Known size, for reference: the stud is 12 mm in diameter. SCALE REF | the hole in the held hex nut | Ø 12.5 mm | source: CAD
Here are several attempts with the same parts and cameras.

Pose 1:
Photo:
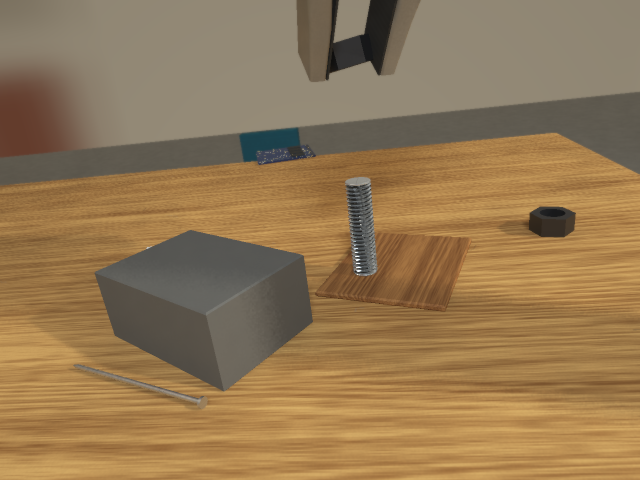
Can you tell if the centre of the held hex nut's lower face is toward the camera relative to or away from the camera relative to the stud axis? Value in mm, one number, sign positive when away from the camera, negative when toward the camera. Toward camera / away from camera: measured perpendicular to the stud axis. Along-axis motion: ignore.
-1.5

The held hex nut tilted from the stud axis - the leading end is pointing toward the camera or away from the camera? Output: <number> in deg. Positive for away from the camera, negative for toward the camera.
-3

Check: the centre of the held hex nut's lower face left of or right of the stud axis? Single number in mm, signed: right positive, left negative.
+0.4

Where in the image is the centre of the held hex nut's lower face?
[348, 67]

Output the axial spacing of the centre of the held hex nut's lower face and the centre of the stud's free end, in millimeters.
48.3 mm

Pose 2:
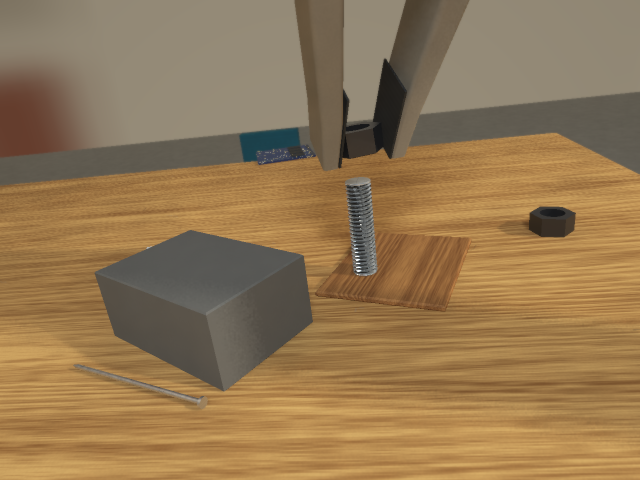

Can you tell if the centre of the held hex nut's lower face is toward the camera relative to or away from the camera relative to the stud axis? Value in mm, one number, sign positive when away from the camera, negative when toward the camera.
-9.2

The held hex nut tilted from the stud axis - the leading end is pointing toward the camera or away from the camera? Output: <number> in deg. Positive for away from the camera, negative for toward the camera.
0

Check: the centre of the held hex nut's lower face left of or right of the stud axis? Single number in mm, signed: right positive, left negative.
+1.6

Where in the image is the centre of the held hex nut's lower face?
[358, 151]

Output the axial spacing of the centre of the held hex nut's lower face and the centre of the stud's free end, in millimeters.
15.0 mm

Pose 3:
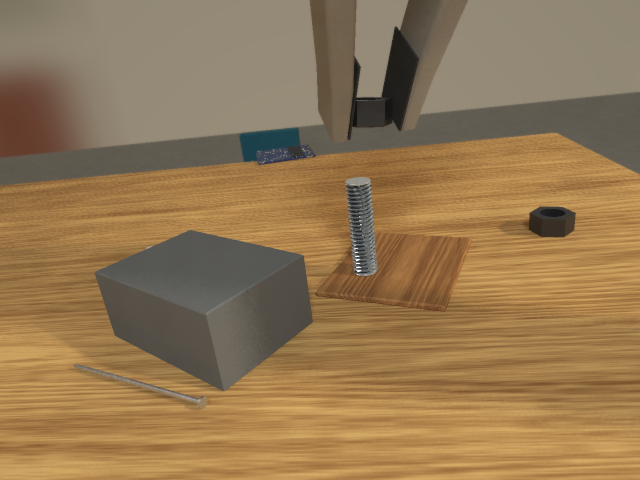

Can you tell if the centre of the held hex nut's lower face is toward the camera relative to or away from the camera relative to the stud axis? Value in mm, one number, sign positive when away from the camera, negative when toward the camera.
-7.9

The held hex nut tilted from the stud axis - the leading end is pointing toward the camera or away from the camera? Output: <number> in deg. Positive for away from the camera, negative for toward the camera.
-2

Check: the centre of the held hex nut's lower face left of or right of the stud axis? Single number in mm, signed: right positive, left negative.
+5.5

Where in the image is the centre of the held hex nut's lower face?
[366, 124]

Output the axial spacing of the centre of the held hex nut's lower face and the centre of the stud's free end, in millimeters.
25.7 mm
